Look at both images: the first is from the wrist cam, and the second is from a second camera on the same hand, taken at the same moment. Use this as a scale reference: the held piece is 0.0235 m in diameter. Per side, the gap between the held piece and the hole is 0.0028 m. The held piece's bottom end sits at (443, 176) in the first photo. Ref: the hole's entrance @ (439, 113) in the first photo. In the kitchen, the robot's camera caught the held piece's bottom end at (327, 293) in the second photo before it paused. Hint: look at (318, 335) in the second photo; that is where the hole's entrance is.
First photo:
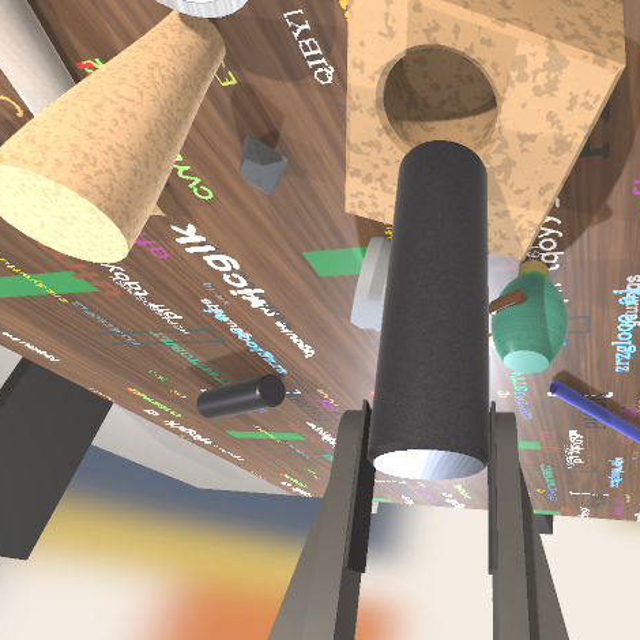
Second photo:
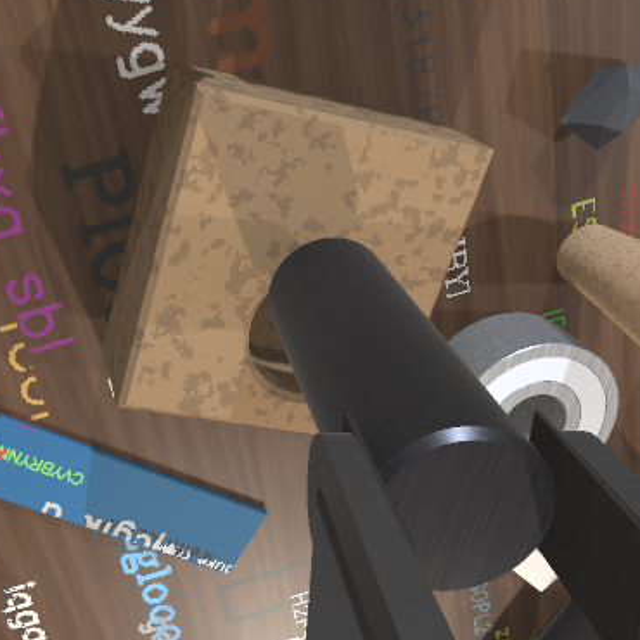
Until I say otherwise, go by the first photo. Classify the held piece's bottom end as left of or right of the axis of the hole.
Right
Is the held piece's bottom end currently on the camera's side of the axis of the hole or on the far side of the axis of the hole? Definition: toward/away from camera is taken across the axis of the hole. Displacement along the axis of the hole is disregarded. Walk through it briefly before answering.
The first photo: tip at (443, 176), hole at (439, 113)
The second photo: tip at (327, 293), hole at (318, 335)
Let g be the gap along the axis, d the offset away from the first photo's camera, and s the offset to the right in the first photo
s ≈ 4.8 mm
In the first photo it looks 13.6 mm out along the axis: 0.56 g + 0.83 d - 0.03 s = 13.6
In the second photo it looks -5.6 mm out along the axis: 0.51 g - 0.53 d - 0.68 s = -5.6
Solving: g = 7.4 mm, d = 11.6 mm
=> Far side
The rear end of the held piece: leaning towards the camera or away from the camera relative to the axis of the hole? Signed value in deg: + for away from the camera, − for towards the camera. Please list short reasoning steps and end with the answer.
If it were straight, the held piece would be seen about 40° from end-on
It's seen about 41° from end-on
Its rear end leans 41 - 40 = 1° away from the camera, so its tip points towards the camera
=> +1
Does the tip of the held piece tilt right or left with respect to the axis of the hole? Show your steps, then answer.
Tip at (443, 176)
50 mm back along its center line: (435, 338)
If it were straight, that would be at (406, 331)
The difference has a component of 29.2 px right
At about 4.65 px/mm, that's 29.2 / 4.65 = 6.3 mm
Its rear end leans asin(6.3 / 50) = 7° that way, so its tip points left
=> Left
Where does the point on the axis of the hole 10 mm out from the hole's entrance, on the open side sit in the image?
(432, 138)
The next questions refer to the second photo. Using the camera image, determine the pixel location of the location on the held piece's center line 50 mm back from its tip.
(396, 409)
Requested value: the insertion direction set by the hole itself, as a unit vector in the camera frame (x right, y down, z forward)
[-0.13, -0.44, 0.89]
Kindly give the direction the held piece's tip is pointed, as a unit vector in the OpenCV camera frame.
[-0.01, -0.41, 0.91]
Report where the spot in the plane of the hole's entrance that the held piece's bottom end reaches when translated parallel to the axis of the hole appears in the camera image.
(315, 280)
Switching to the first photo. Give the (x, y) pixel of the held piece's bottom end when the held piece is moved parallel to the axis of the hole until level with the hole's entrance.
(447, 158)
